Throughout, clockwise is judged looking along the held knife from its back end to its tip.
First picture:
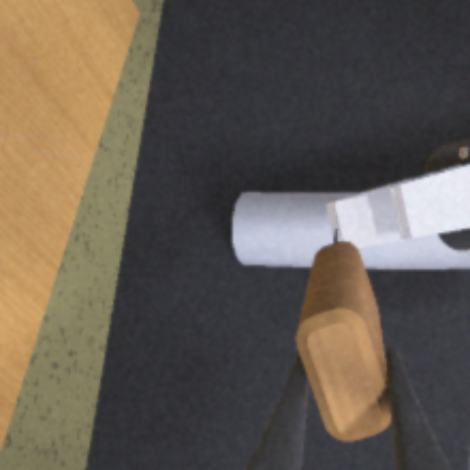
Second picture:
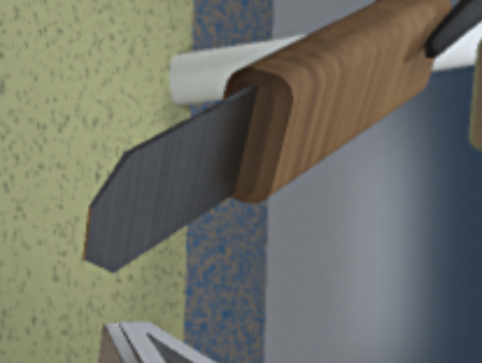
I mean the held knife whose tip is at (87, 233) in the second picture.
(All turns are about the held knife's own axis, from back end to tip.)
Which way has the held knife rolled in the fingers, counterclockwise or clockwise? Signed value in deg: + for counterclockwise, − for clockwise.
17.9
